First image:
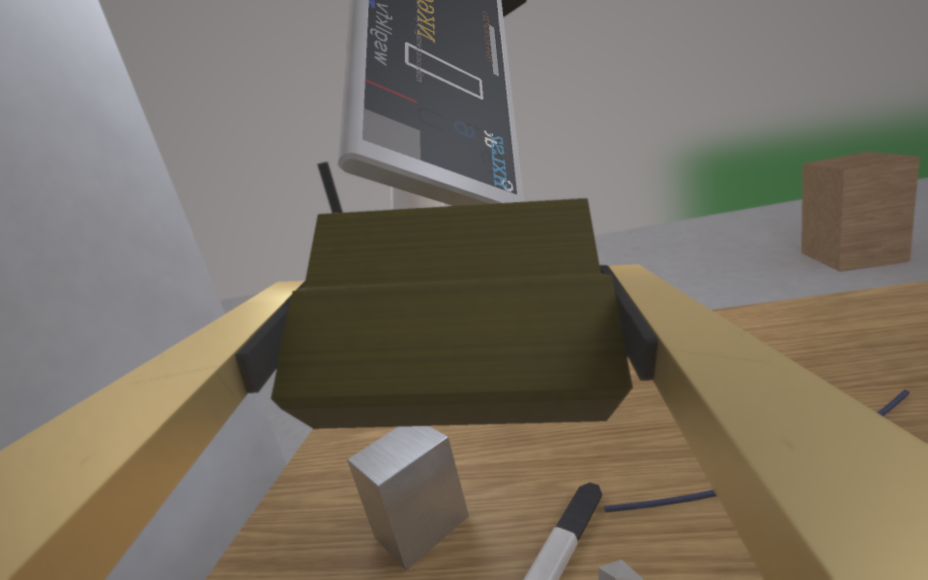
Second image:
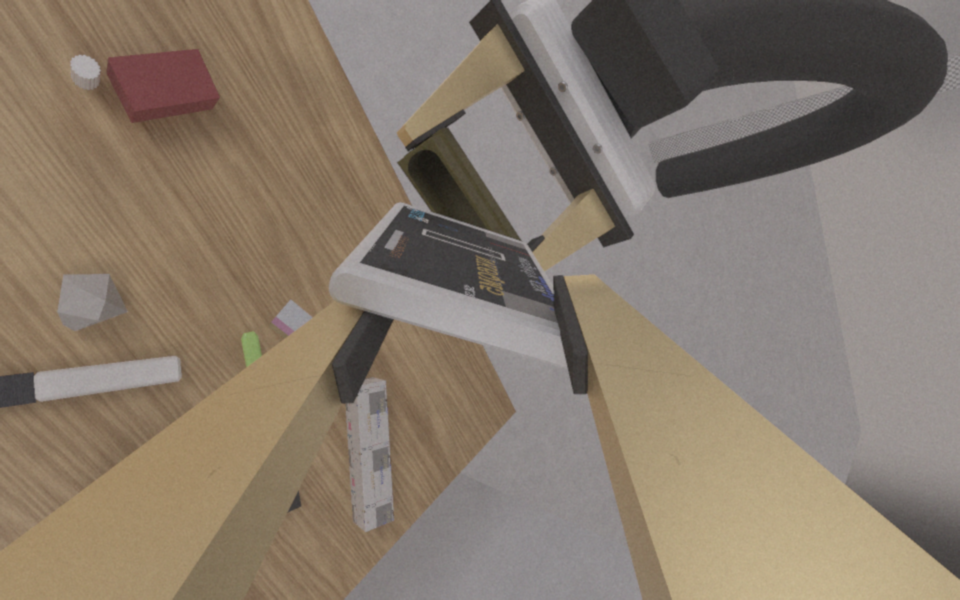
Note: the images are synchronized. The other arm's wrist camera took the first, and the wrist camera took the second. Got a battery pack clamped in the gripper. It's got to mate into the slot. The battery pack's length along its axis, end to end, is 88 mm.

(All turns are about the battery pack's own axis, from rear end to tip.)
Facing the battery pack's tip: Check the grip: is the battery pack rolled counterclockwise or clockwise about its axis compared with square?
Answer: counterclockwise
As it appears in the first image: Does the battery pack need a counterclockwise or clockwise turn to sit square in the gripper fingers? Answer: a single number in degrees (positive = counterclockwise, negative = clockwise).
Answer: -23
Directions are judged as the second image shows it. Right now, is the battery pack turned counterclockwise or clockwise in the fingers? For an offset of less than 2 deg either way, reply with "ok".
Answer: clockwise
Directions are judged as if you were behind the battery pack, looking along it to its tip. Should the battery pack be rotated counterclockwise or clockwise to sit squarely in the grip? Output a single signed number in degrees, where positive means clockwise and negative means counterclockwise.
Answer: -23
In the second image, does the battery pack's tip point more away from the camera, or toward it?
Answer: away
